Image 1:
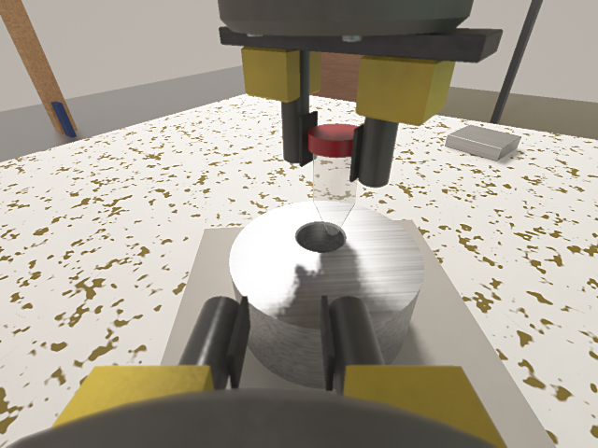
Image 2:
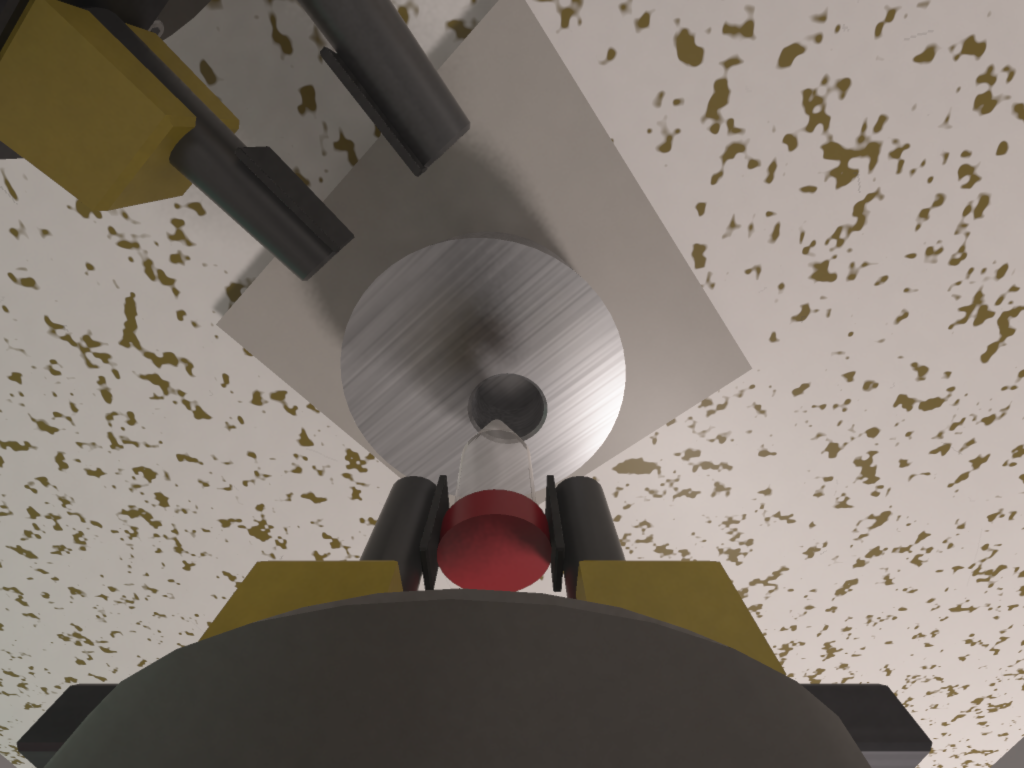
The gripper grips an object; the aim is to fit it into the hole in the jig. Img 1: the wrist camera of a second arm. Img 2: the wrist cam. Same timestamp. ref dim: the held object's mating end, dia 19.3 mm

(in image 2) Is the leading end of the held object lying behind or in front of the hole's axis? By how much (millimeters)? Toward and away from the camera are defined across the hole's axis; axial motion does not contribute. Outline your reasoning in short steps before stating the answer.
Image 2: tip at (496, 426), hole at (507, 410)
Image 1: tip at (332, 232), hole at (320, 235)
Let g be the gap along the axis, d the offset away from image 2's camera, and s the offset to the right in image 2
s ≈ -3.2 mm
In image 2 it looks 5.2 mm out along the axis: 0.47 g + 0.88 d + 0.02 s = 5.2
In image 1 it looks 1.9 mm out along the axis: 0.79 g + 0.49 d + 0.36 s = 1.9
Solving: g = 0.2 mm, d = 5.9 mm
So: 5.9 mm behind
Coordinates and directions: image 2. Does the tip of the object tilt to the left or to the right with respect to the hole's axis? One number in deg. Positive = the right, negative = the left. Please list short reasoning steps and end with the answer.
Tip at (496, 426)
30 mm back along its center line: (495, 490)
If it were straight, that would be at (491, 488)
The difference has a component of 4.3 px to the right
At about 4.05 px/mm, that's 4.3 / 4.05 = 1.1 mm
Its back end leans asin(1.1 / 30) = 2° that way, so its tip points to the left
So: -2
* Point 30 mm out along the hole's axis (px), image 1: (322, 180)
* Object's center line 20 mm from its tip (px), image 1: (334, 196)
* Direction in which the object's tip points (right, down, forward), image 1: [0.03, 0.84, 0.55]
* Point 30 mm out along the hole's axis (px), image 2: (505, 469)
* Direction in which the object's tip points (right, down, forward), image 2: [-0.03, -0.44, 0.90]
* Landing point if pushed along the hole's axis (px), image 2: (496, 425)
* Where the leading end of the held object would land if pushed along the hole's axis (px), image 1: (332, 232)
